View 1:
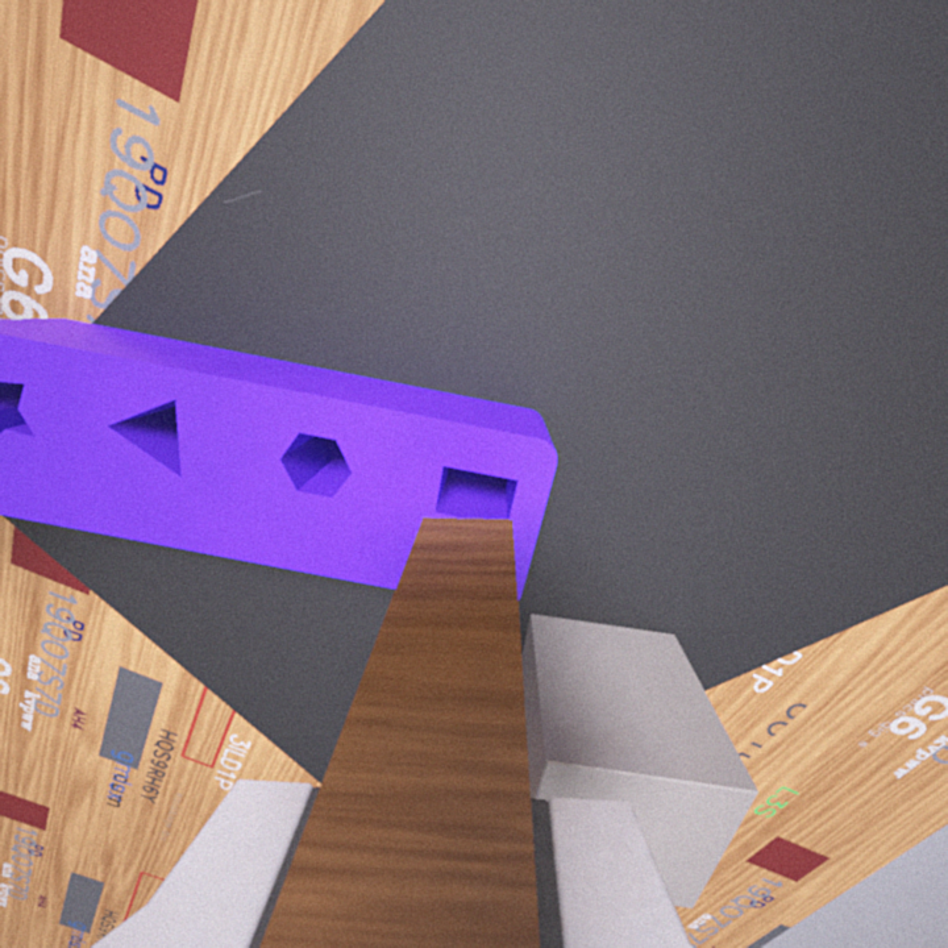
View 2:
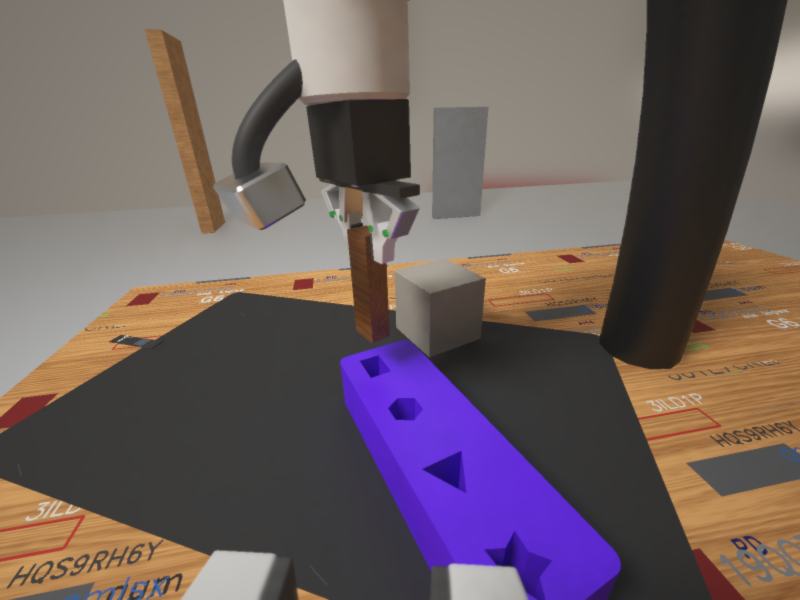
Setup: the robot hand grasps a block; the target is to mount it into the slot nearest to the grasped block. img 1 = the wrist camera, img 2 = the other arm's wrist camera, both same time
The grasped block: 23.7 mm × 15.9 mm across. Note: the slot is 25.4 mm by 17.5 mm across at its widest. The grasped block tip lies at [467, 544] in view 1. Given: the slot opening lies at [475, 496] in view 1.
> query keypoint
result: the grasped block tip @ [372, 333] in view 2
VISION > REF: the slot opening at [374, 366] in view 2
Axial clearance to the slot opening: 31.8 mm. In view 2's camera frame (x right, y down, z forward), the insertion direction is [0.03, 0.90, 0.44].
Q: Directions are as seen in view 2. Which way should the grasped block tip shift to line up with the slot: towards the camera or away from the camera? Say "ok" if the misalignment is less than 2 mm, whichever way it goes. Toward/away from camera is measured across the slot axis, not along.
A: ok
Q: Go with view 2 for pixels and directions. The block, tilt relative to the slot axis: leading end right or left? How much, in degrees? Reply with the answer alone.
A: 0°
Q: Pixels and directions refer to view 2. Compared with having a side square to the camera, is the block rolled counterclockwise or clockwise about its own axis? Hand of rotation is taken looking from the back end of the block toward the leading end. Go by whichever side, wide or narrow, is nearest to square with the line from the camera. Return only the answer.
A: counterclockwise
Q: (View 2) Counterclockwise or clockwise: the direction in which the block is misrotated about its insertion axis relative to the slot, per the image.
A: counterclockwise
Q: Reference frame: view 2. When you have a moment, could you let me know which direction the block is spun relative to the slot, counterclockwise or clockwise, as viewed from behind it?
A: Counterclockwise
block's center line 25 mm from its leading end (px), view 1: [459, 604]
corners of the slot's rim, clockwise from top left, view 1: [442, 465], [518, 480], [507, 526], [435, 512]
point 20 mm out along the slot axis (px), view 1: [472, 524]
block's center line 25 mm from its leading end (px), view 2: [370, 304]
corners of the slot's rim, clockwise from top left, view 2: [359, 360], [378, 355], [391, 371], [370, 378]
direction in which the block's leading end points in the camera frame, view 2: [0.03, 0.90, 0.44]
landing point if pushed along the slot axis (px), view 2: [375, 366]
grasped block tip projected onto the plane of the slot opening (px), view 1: [474, 496]
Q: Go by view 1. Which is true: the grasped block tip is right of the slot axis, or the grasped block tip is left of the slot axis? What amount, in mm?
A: 0.5 mm left
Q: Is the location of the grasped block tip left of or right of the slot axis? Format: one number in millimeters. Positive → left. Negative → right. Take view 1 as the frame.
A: +0.5
